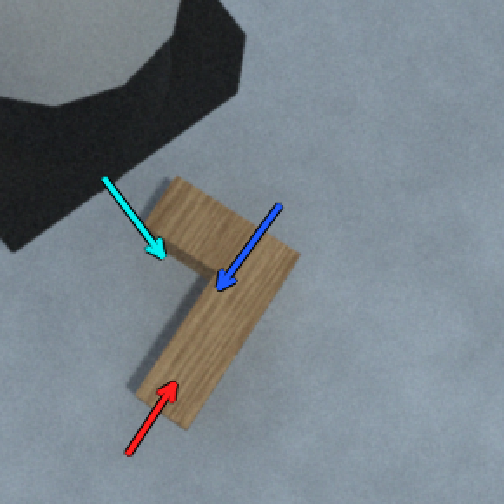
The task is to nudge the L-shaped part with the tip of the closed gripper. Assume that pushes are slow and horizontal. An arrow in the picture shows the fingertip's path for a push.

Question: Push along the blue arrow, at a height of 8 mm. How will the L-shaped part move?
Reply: It slides along with almost no turn.
